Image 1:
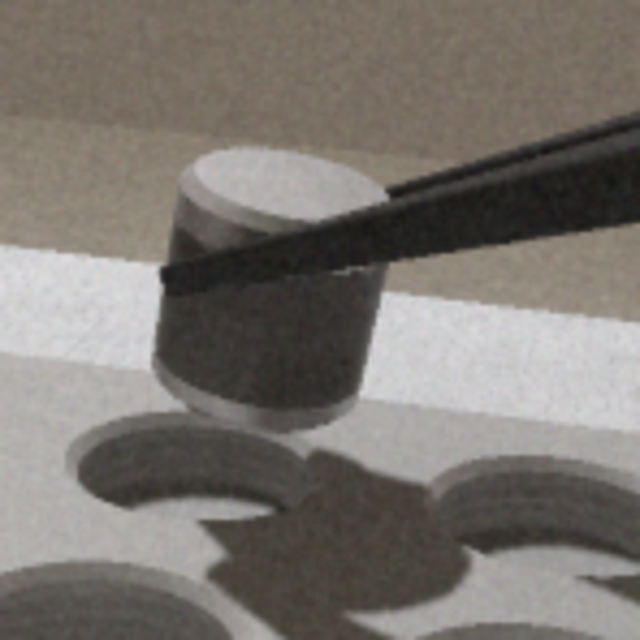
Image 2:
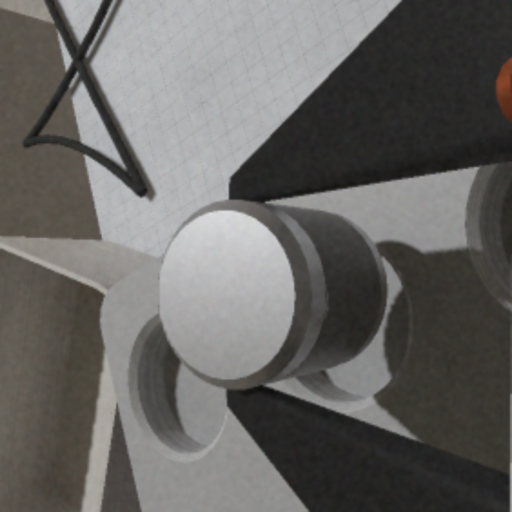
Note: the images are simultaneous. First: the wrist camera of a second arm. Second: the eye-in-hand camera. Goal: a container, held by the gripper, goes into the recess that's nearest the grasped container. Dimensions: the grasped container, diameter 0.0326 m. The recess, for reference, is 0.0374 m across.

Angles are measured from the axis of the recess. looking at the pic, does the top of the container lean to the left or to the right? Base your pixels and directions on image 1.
right
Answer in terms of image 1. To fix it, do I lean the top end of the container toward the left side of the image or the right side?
Left side
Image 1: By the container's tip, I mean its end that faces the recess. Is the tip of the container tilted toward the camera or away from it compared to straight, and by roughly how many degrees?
Away from the camera, 5°
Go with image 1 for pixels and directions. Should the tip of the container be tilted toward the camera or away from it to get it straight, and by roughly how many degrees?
Toward the camera, 5°
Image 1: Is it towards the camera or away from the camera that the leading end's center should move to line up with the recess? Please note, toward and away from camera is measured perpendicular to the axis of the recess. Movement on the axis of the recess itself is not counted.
Towards
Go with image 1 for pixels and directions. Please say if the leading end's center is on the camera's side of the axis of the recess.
No
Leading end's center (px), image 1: (253, 387)
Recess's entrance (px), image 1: (196, 461)
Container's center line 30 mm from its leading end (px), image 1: (287, 207)
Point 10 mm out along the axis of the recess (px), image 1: (199, 403)
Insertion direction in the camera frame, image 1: [-0.05, 0.90, 0.44]
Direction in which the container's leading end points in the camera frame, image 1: [-0.16, 0.85, 0.51]
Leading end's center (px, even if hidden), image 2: (318, 289)
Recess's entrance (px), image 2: (331, 320)
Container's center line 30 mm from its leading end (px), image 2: (235, 294)
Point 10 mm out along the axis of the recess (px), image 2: (304, 322)
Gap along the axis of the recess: 11.7 mm
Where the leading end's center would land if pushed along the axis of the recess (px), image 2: (350, 288)
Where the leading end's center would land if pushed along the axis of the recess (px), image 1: (249, 455)
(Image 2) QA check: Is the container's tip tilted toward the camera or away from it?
The tip is tilted 8° away from the camera.
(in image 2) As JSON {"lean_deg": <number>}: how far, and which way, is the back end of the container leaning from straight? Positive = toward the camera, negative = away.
{"lean_deg": 8}
